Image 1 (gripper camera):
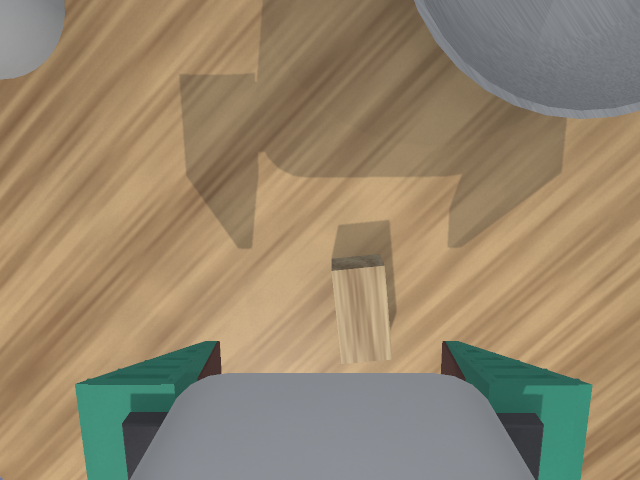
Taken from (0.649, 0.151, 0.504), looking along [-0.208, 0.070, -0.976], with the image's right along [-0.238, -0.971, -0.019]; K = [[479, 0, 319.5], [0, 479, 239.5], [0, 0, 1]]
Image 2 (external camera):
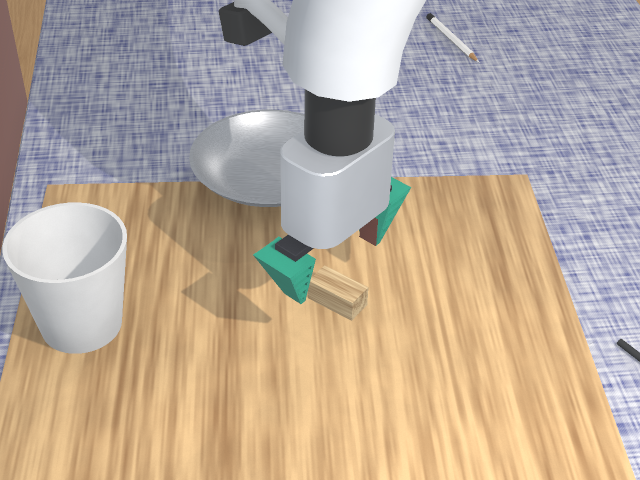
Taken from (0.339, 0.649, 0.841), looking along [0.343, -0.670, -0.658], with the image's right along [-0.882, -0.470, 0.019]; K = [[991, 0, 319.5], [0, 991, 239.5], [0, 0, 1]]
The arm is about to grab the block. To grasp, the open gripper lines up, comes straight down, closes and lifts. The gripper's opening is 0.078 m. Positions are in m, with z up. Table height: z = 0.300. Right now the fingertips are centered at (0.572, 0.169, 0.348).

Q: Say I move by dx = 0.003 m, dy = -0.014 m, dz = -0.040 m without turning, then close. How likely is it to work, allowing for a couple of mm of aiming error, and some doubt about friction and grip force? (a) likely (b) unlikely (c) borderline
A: a
